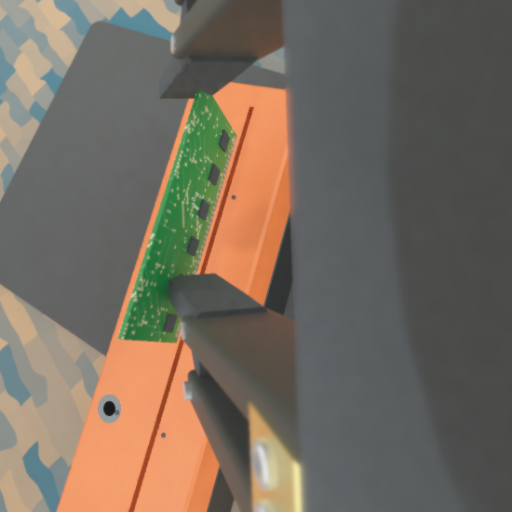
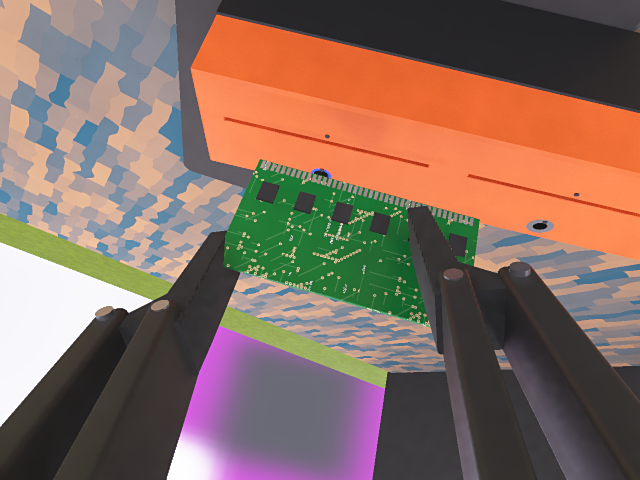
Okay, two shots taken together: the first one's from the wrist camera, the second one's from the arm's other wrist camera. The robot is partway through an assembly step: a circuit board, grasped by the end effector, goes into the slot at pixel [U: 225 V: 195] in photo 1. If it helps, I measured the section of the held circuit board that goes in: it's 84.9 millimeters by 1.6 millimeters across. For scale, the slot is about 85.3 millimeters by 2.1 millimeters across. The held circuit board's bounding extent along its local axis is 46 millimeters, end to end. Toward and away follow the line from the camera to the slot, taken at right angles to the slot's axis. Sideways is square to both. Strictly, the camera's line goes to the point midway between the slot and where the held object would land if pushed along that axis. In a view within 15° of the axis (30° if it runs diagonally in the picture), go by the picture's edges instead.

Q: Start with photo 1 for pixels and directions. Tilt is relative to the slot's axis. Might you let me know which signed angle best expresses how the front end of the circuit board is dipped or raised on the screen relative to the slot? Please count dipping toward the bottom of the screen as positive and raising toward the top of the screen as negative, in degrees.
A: +4°
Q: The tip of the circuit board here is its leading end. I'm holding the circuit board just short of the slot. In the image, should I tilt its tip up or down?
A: Up
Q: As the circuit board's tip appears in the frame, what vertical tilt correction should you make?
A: Tip tilted up
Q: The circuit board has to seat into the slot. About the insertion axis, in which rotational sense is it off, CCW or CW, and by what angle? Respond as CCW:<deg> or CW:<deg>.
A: CCW:2
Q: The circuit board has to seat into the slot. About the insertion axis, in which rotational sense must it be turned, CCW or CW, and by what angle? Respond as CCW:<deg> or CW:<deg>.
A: CW:2
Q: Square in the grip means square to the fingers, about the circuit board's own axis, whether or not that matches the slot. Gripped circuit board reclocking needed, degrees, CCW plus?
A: +13°
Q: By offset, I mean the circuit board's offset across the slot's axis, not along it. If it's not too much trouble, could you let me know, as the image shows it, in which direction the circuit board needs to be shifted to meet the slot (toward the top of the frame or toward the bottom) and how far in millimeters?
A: Toward the top of the frame, 17.7 mm
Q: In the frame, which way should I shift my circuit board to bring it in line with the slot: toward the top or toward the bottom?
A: top
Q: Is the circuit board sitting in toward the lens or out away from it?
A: in
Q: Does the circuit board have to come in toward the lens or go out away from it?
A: out
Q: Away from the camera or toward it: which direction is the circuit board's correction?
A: Away from the camera.
